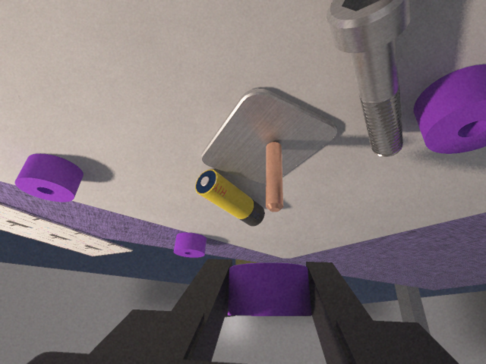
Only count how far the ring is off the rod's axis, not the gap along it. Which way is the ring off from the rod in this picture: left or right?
left
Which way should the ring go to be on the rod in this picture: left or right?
right
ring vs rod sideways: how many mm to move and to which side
3.6 mm, right
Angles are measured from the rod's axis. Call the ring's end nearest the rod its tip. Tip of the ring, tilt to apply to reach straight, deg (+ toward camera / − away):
-5.1°
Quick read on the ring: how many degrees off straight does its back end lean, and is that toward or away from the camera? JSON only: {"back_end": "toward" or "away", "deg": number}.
{"back_end": "away", "deg": 5.1}
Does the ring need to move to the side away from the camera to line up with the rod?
No
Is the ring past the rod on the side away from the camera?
Yes
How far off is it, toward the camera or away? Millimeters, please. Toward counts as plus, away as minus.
-3.2 mm
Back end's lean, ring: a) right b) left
a
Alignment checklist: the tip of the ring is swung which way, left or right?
left
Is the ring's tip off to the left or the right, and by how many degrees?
The left, 1.9°
